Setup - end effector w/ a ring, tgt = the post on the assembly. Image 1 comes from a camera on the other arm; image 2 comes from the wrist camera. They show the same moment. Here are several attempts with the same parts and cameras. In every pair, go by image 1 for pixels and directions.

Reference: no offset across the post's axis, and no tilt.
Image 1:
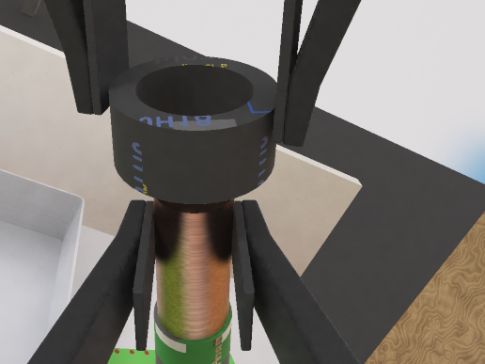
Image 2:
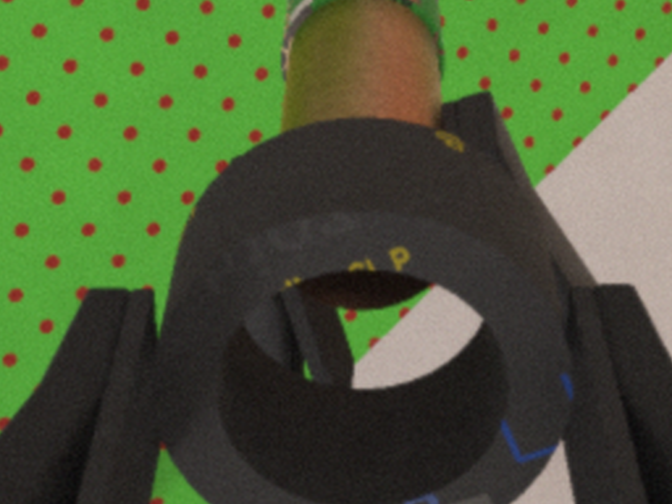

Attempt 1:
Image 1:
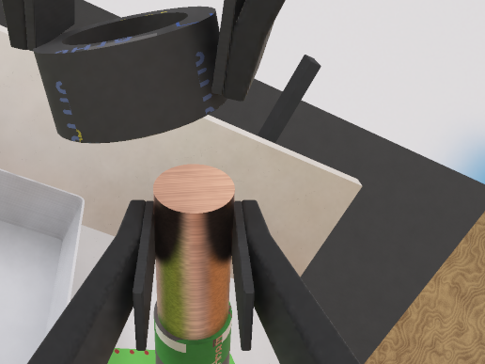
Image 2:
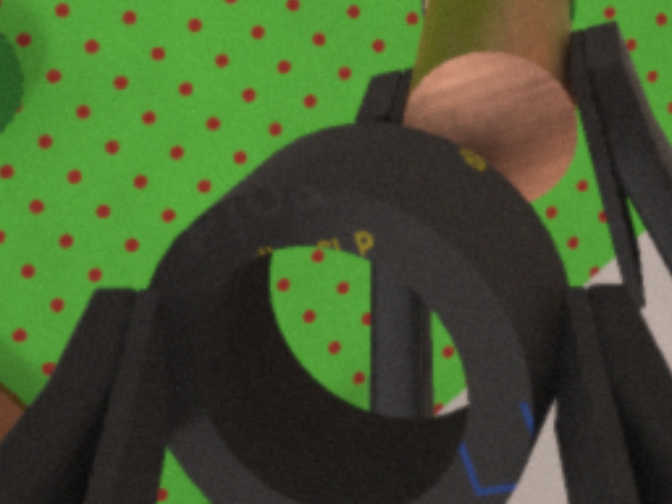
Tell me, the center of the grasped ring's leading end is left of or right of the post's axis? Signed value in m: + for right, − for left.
-0.0128
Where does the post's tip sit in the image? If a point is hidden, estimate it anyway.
(193, 186)

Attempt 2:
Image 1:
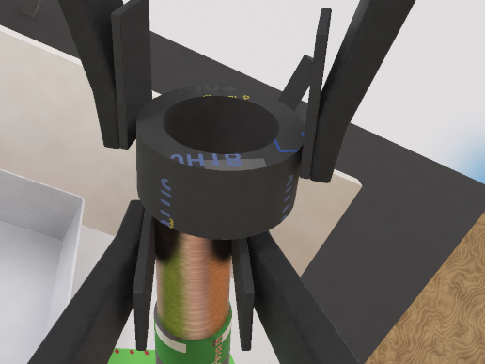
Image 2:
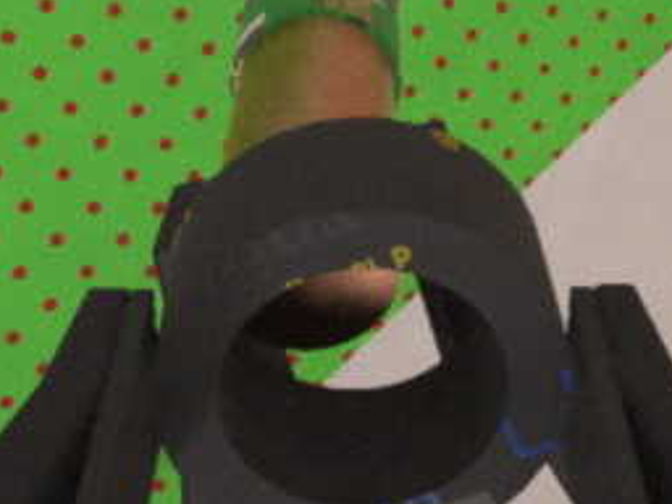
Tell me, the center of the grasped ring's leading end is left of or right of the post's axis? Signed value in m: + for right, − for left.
0.0061
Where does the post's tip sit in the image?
(193, 186)
